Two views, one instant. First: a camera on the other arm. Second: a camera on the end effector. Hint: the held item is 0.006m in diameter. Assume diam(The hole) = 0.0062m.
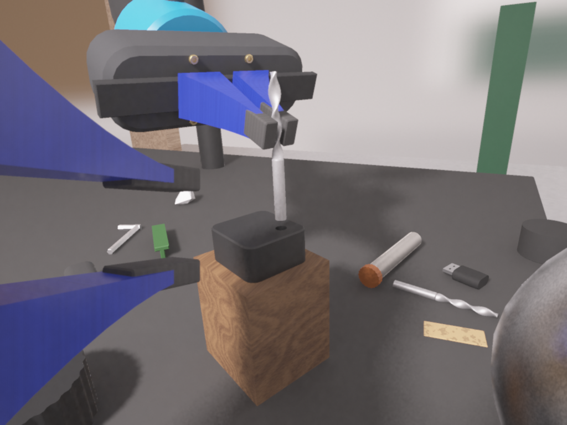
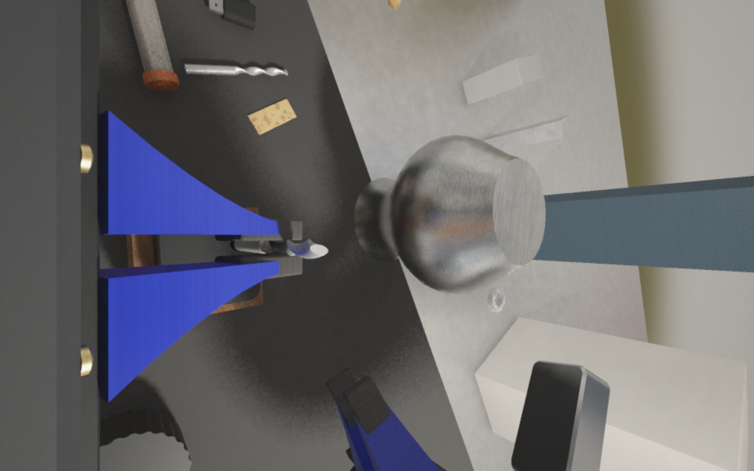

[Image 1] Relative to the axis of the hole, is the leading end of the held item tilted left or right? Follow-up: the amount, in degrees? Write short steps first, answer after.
Leading end at [280, 219]
50 mm back along its center line: [276, 123]
If it were straight, that would be at [276, 123]
The difference has a component of 0.0 px right
At about 2.09 px/mm, that's 0.0 / 2.09 = 0.0 mm
Its tail end leans asin(0.0 / 50) = 0° that way
=> 0°

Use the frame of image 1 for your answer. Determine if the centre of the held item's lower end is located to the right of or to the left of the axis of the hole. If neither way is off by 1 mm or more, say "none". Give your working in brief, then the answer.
Leading end at [280, 219], hole at [281, 228]
Gap along the axis ≈ 4.7 mm
Pushed straight in, it lands at [281, 228]
Its miss has a component of 0.2 px right
Scale that way ≈ 1.88 px/mm
Offset = 0.2 / 1.88 = 0.1 mm
=> none
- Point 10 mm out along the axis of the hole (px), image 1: [280, 210]
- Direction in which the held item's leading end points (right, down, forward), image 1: [0.04, 0.94, 0.35]
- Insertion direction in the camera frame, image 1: [0.04, 0.94, 0.35]
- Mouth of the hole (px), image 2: [237, 244]
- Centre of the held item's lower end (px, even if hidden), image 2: [240, 244]
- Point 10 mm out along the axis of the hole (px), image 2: [243, 244]
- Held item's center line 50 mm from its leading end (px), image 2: [285, 247]
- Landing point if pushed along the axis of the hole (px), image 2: [237, 244]
